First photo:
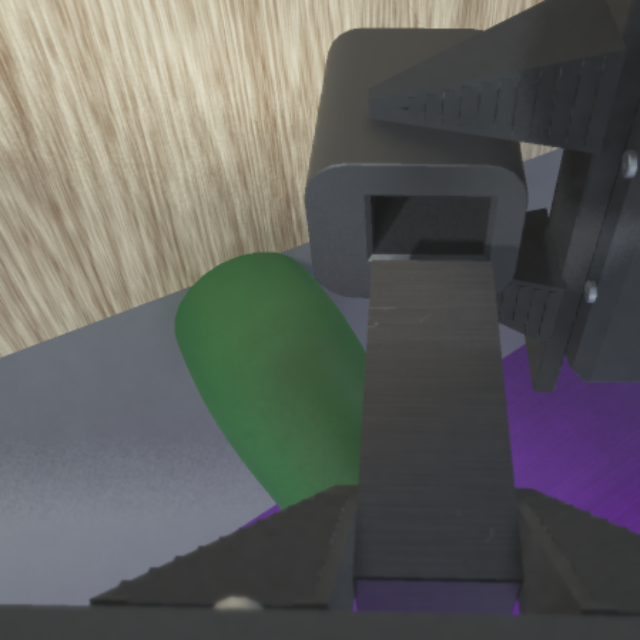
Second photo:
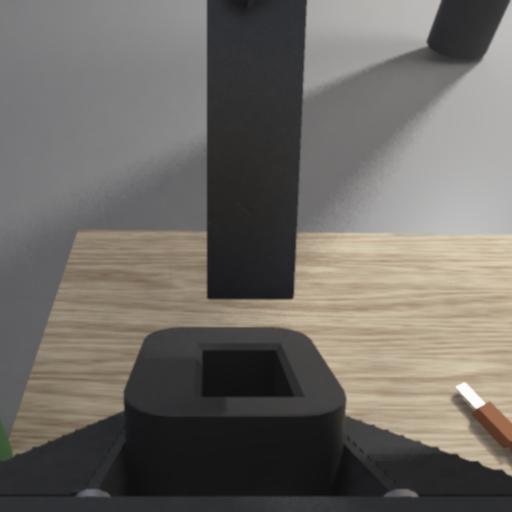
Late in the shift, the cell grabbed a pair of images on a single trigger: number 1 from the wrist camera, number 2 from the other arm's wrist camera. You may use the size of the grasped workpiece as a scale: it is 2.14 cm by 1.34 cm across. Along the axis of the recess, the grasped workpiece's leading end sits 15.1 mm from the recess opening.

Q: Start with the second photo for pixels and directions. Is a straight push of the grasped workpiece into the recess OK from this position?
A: Yes. It's lined up and straight, so guide it straight in.
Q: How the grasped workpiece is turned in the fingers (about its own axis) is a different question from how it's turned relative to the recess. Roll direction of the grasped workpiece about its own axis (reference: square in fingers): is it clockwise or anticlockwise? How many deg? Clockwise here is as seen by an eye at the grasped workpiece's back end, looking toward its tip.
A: 0 deg
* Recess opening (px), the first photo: (429, 230)
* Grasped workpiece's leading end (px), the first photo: (430, 285)
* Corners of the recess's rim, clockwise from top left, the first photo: (370, 199), (491, 201), (484, 259), (372, 257)
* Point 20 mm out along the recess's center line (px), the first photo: (430, 304)
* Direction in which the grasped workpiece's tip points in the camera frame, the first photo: [0.02, -0.76, 0.65]
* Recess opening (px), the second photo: (243, 366)
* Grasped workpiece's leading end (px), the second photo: (244, 285)
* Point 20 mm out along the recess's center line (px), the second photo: (245, 257)
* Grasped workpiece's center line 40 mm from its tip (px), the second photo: (249, 34)
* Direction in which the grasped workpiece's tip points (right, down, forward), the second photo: [0.00, 0.97, 0.24]
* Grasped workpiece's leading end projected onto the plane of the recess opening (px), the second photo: (243, 366)
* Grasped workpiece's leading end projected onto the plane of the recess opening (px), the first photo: (429, 230)
